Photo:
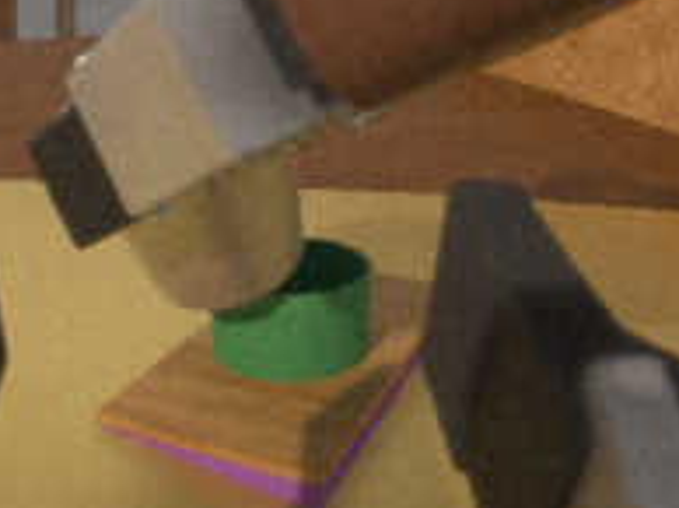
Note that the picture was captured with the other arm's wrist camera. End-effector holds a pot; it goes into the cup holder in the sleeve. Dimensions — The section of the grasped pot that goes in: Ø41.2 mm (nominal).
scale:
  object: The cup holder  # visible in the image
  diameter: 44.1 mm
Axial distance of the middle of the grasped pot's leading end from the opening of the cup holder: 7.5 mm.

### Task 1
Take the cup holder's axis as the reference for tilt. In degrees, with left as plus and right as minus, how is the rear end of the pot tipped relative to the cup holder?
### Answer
+13°

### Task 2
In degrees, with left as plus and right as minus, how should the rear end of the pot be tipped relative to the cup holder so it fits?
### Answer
-13°

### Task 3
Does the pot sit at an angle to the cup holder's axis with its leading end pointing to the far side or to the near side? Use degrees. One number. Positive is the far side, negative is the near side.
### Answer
16

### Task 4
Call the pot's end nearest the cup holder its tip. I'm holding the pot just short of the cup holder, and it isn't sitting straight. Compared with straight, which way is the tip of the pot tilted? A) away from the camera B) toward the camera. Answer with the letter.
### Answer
A
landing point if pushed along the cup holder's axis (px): [229, 284]
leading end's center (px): [228, 258]
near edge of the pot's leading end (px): [232, 307]

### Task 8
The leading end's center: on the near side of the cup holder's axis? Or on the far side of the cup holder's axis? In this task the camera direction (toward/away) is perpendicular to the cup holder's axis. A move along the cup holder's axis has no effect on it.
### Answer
near side
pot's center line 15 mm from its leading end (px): [212, 213]
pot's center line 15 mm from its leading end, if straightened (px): [226, 204]
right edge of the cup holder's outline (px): [366, 262]
